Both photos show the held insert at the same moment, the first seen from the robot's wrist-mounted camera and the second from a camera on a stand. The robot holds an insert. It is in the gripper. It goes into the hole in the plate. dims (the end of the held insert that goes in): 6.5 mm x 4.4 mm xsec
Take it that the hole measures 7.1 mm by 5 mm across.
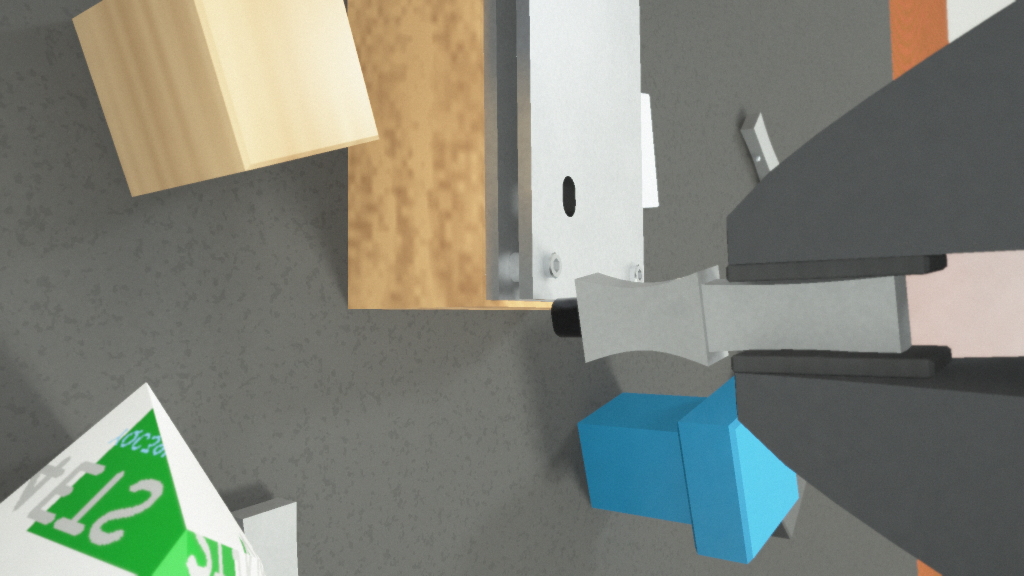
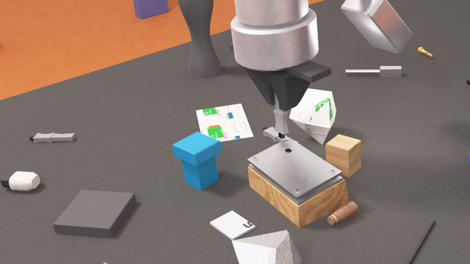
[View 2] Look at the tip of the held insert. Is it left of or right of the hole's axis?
Left

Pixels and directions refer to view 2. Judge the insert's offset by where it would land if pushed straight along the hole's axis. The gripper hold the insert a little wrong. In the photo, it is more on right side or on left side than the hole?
Left side

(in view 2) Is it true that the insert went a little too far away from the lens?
Yes

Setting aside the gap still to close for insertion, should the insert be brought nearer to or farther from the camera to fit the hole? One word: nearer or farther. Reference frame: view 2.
nearer

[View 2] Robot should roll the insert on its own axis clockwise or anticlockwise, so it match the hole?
clockwise

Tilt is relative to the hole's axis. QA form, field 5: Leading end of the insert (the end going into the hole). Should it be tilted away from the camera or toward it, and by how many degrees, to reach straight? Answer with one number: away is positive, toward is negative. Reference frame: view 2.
4°

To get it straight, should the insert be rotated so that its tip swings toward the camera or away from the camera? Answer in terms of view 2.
Away from the camera

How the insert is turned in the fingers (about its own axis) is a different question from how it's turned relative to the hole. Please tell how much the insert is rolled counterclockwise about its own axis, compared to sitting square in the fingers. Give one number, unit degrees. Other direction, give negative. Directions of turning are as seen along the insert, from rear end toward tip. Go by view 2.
+6

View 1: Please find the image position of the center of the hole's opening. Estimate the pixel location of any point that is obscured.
(569, 196)

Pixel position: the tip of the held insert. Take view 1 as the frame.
(559, 317)

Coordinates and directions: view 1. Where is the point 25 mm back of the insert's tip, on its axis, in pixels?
(701, 315)

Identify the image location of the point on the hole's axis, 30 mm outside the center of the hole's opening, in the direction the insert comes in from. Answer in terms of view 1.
(745, 178)

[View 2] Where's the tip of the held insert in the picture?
(281, 137)

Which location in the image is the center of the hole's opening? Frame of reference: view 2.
(288, 150)

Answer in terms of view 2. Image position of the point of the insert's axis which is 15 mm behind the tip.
(281, 122)

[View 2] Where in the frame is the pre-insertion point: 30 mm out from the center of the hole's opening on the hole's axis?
(282, 122)

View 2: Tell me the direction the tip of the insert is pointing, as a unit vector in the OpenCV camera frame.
[0.07, 0.89, 0.45]

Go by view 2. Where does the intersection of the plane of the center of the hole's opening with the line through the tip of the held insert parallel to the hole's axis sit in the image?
(282, 138)

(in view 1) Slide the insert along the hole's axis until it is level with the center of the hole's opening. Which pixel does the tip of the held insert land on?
(551, 317)
